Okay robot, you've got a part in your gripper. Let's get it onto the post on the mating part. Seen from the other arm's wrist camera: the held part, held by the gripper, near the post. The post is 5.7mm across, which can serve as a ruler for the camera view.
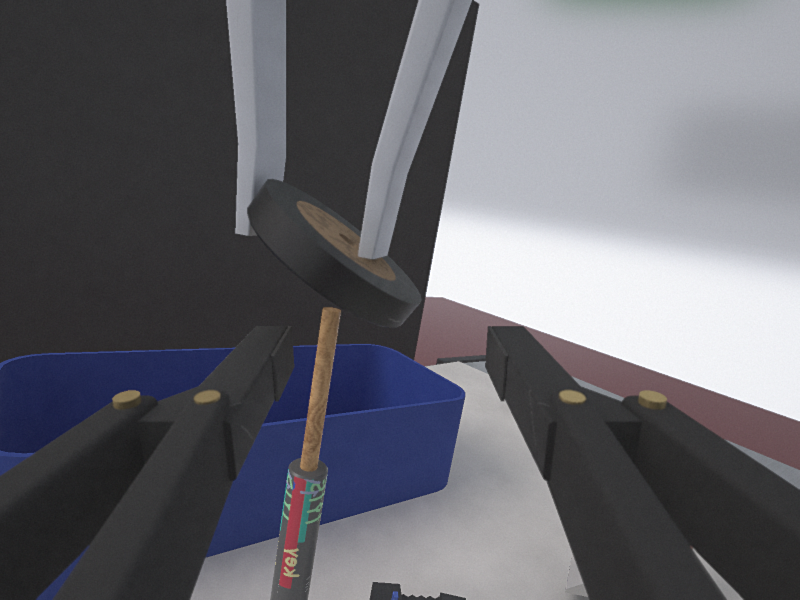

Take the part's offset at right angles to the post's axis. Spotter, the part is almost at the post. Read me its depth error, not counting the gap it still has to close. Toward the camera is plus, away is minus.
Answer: +11.7 mm
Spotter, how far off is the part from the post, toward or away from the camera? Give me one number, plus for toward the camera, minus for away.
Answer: +11.7 mm
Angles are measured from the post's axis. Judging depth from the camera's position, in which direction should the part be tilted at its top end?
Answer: Away from the camera's position
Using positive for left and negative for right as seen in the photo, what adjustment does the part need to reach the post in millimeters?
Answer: -2.9 mm
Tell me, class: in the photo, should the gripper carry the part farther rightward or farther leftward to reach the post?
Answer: It should carry it farther rightward.
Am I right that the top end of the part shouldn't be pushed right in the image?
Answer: Yes
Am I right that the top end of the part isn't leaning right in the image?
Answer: No
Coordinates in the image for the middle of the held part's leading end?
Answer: [328, 265]
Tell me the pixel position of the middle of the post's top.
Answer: [331, 309]
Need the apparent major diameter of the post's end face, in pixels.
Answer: 18
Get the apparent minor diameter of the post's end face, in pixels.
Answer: 4
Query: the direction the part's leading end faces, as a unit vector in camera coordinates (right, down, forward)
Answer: [-0.63, 0.75, 0.23]
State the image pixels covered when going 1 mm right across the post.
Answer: 3.2
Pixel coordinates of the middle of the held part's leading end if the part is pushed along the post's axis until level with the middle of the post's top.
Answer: [321, 316]
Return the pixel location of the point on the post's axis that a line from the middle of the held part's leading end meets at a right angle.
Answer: [338, 262]
